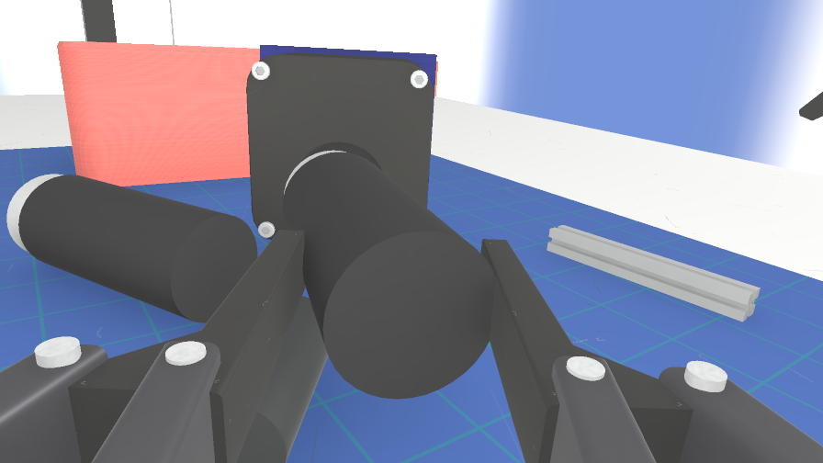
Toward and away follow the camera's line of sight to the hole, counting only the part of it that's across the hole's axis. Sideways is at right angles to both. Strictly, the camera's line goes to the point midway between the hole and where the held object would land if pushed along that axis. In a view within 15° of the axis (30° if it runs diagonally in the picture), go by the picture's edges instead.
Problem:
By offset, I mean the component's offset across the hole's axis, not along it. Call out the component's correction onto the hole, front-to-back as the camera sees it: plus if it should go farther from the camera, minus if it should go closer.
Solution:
+3.3 mm
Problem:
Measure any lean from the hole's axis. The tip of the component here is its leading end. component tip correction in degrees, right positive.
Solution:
15
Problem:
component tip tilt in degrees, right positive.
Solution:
-15
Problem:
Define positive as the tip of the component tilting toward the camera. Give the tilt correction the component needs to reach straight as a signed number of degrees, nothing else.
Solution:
8
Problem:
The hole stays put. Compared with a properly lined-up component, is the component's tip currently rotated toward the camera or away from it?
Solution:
The tip is rotated 8° away from the camera.
